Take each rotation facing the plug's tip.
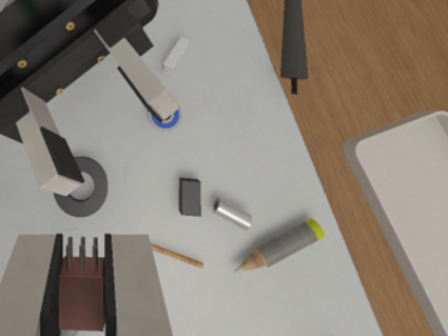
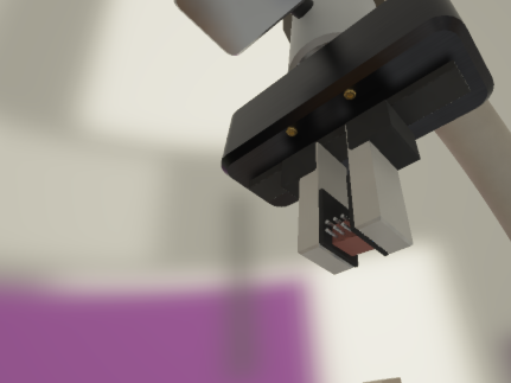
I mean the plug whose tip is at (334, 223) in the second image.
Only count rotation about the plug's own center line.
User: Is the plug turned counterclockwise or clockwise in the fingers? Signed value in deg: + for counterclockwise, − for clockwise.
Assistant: -3

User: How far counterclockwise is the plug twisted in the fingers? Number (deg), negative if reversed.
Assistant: -3

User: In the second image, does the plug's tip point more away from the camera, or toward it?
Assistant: toward
